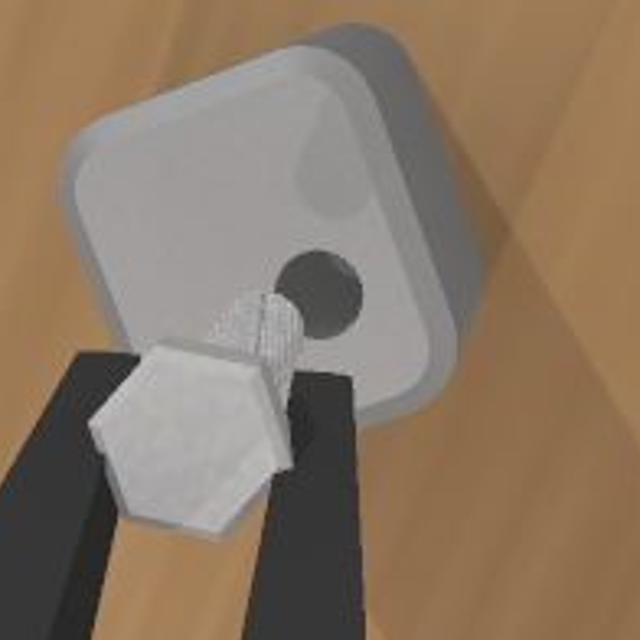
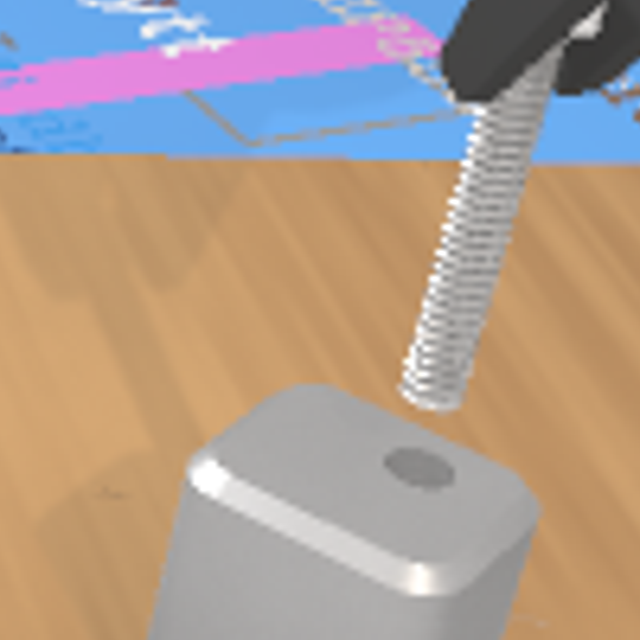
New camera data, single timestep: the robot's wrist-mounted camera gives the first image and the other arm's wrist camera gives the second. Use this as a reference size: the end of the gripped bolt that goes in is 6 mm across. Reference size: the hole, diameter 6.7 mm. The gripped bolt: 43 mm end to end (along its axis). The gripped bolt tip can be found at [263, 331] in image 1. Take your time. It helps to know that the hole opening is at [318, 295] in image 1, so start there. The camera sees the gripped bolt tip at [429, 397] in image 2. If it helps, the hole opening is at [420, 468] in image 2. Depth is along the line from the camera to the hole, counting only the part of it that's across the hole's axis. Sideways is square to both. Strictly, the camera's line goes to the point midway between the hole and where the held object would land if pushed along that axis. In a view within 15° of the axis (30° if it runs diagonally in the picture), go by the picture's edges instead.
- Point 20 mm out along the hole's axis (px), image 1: [275, 349]
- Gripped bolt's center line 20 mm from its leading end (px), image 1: [234, 376]
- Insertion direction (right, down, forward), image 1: [0.16, -0.31, 0.94]
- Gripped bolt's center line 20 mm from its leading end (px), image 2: [485, 202]
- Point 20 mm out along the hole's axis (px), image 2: [470, 288]
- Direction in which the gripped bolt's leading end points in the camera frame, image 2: [-0.14, 0.89, 0.43]
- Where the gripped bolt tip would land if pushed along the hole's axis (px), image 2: [406, 479]
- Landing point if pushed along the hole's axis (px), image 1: [284, 307]

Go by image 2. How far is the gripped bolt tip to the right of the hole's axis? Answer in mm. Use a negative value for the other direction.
-0.9

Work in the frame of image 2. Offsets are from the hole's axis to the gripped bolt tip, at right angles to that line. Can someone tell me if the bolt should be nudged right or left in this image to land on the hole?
It should be nudged right.

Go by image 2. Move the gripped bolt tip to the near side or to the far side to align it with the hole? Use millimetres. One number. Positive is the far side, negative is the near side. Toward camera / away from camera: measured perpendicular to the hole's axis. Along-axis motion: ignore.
2.6

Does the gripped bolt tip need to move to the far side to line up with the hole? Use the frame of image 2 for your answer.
Yes

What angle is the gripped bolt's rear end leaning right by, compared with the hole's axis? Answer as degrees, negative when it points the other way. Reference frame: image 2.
0.3

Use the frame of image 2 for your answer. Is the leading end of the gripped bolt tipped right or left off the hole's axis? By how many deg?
0.3° left

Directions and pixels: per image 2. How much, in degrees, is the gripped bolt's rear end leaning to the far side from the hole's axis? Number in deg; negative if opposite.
5.5

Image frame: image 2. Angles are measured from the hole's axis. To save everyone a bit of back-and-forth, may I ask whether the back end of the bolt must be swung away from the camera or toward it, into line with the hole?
Toward

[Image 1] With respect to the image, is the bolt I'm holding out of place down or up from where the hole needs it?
down

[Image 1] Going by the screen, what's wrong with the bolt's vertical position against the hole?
It's low
